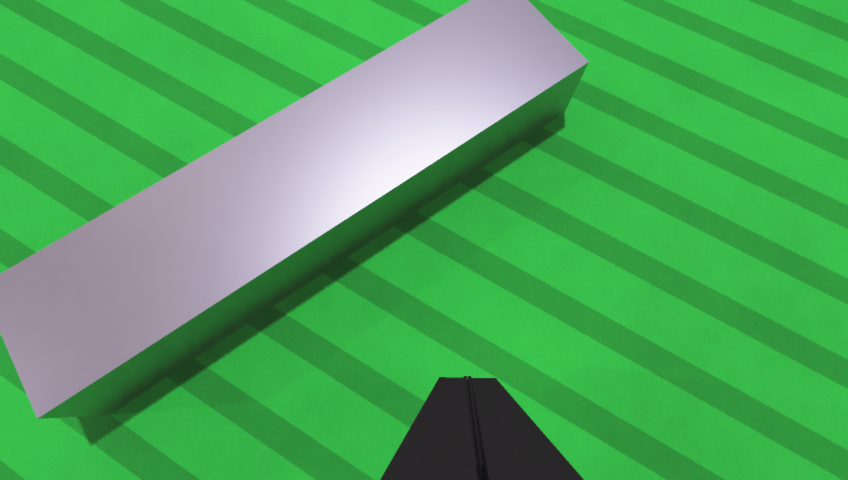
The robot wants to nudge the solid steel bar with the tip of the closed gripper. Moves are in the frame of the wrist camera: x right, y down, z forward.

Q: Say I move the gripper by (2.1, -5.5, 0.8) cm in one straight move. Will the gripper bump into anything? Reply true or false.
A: false

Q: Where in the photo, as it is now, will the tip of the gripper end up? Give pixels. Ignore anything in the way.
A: (542, 175)

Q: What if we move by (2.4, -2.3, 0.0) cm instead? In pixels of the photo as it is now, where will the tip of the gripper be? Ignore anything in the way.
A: (565, 300)
